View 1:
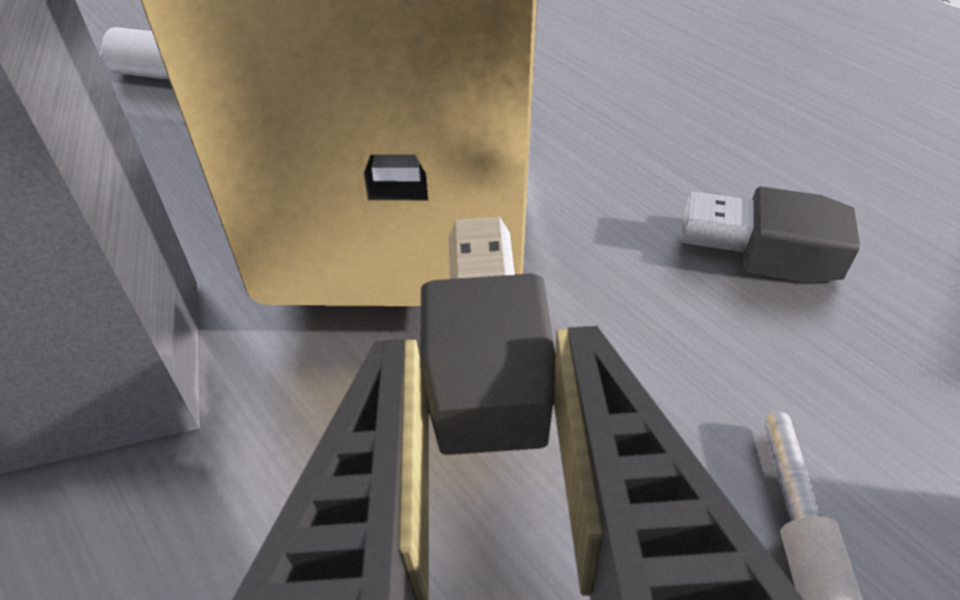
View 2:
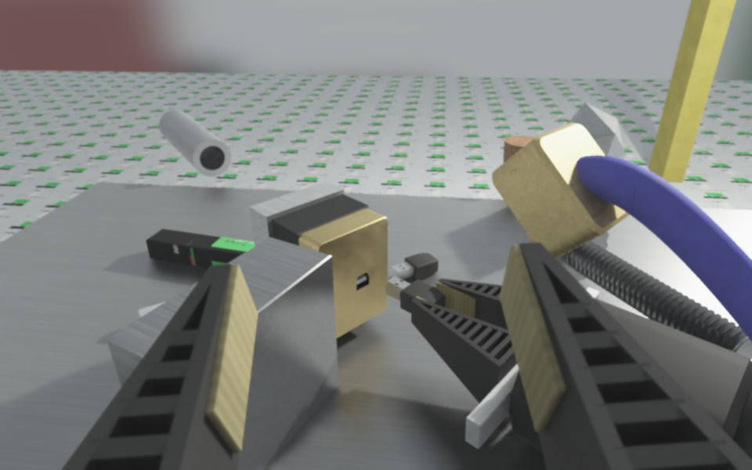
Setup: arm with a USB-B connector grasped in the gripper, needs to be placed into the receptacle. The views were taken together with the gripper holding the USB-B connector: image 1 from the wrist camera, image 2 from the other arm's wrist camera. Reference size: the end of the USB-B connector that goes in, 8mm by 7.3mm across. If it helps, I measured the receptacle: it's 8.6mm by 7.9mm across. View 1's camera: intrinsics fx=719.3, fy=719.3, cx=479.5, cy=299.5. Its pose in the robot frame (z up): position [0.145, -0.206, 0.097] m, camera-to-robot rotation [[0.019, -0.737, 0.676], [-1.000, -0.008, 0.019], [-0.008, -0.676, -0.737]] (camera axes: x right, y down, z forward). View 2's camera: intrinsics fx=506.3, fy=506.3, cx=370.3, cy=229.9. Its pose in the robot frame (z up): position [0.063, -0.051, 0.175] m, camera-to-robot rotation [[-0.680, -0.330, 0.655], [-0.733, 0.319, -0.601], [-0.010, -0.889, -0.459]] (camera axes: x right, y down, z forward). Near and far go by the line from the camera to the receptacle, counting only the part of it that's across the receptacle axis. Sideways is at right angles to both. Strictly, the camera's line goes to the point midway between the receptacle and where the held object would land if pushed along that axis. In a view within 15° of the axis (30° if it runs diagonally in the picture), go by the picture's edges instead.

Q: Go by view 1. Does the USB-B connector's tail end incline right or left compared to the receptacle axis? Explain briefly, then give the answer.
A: Tip at (479, 237)
20 mm back along its center line: (487, 357)
If it were straight, that would be at (475, 357)
The difference has a component of 11.8 px right
At about 8.8 px/mm, that's 11.8 / 8.8 = 1.3 mm
Its tail end leans asin(1.3 / 20) = 4° that way, so its tip points left
Answer: Right
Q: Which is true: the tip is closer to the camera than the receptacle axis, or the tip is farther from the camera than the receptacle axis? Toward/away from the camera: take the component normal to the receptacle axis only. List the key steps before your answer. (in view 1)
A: View 1: tip at (479, 237), receptacle at (395, 178)
View 2: tip at (390, 284), receptacle at (362, 281)
Let g be the gap along the axis, d the offset away from view 1's camera, and s the offset to the right in view 1
s ≈ 11.9 mm
In view 1 it looks 5.8 mm out along the axis: 0.62 g + 0.78 d - 0.07 s = 5.8
In view 2 it looks -5.8 mm across the axis (down is positive): 0.79 d - 0.61 s = -5.8
Solving: g = 8.4 mm, d = 1.8 mm
Answer: Farther
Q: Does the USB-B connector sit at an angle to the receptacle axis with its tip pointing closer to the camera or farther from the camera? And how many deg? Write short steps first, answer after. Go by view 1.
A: Tip at (479, 237)
20 mm back along its center line: (487, 357)
If it were straight, that would be at (475, 357)
The difference has a component of 1.0 px closer to the camera
At about 5.49 px/mm, that's 1.0 / 5.49 = 0.2 mm
Its tail end leans asin(0.2 / 20) = 1° that way, so its tip points farther from the camera
Answer: Farther, 1 degree
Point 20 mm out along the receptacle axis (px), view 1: (378, 283)
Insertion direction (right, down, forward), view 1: [0.02, -0.74, 0.68]
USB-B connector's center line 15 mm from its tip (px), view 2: (413, 295)
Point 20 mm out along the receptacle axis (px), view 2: (390, 297)
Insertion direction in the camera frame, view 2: [-0.68, -0.33, 0.65]
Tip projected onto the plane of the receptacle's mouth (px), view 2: (379, 277)
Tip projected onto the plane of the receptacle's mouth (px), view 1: (480, 197)
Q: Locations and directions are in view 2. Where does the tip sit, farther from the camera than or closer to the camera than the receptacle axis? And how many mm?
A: Farther, 10.7 mm
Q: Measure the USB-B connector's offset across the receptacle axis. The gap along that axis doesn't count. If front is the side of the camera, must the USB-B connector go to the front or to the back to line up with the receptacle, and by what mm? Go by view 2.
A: To the front, 10.7 mm.
